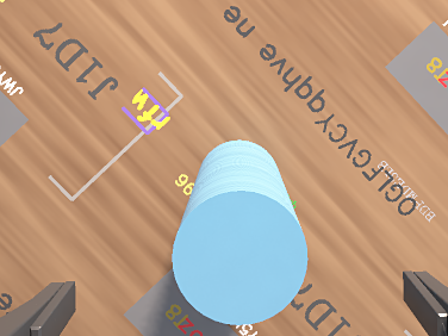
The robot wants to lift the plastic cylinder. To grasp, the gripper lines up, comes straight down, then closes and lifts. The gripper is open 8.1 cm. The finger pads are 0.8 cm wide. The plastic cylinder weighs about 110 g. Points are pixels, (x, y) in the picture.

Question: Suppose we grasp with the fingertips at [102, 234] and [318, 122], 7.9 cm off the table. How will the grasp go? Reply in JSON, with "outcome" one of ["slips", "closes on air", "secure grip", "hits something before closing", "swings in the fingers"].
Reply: {"outcome": "slips"}
